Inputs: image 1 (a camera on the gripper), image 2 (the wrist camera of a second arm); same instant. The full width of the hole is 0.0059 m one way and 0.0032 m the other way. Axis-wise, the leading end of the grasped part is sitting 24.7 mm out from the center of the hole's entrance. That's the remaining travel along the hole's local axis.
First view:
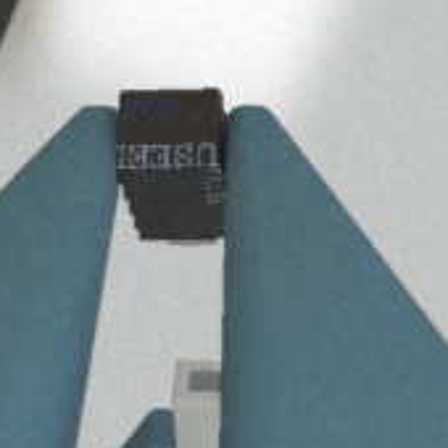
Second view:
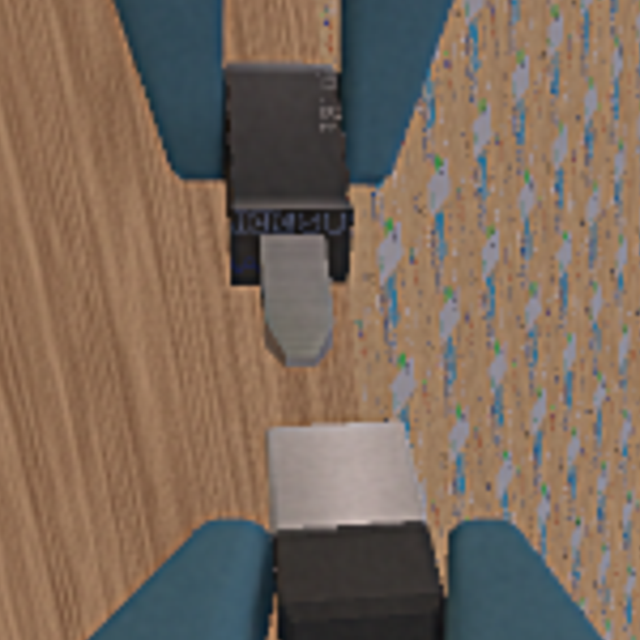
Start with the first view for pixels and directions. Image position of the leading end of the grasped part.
(195, 240)

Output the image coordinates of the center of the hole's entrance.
(210, 381)

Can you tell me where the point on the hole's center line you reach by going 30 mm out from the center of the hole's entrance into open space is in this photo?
(200, 231)

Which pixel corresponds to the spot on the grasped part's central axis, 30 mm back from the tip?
(172, 143)

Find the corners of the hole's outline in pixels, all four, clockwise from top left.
(189, 369), (233, 371), (231, 392), (186, 390)

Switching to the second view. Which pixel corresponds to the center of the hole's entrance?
(336, 467)

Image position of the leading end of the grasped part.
(301, 362)

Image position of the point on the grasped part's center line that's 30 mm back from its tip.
(280, 124)

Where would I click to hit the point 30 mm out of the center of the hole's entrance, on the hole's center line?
(310, 302)

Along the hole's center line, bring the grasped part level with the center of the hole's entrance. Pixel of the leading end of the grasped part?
(320, 506)

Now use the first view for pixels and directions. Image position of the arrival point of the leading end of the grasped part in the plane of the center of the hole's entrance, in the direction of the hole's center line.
(203, 361)

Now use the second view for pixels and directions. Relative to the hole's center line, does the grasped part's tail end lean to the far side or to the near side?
Near side

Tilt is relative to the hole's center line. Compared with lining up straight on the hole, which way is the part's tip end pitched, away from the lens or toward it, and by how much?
Away from the lens, 22.3°

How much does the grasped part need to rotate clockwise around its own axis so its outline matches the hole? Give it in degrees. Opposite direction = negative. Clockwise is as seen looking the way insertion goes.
3.6

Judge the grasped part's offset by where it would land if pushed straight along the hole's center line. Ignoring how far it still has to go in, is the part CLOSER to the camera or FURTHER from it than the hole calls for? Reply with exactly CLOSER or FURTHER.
FURTHER

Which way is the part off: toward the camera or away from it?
Away from the camera, 2.9 mm.

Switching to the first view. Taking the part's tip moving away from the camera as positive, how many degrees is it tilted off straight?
22.2°
